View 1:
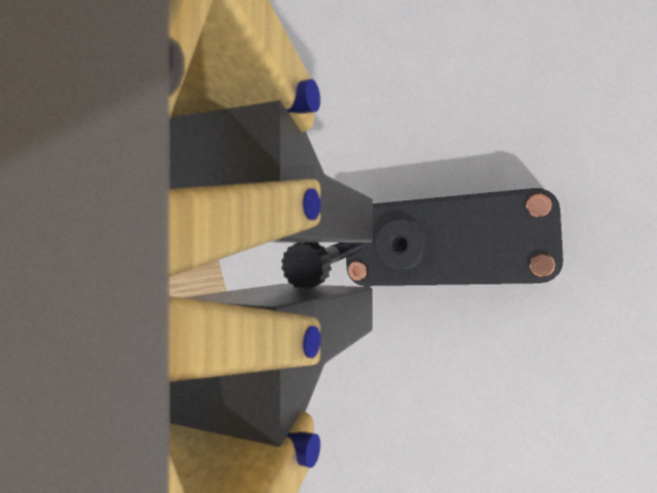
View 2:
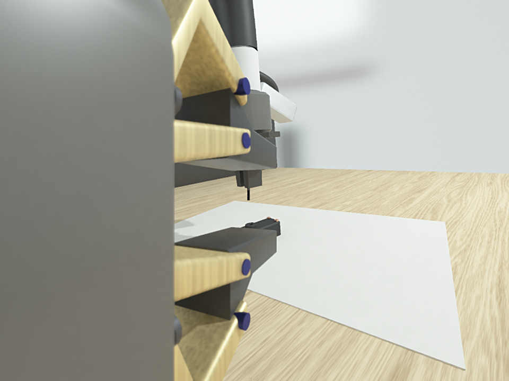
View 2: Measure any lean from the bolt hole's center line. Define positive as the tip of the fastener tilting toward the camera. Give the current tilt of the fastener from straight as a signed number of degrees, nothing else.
-7.6
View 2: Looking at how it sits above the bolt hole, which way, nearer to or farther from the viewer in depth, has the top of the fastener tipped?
Toward the viewer
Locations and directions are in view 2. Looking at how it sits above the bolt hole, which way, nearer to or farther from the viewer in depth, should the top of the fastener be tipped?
Away from the viewer
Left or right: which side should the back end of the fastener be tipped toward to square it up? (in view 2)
Left
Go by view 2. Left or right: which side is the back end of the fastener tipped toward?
Right
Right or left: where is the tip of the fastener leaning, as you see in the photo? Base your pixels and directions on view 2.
left
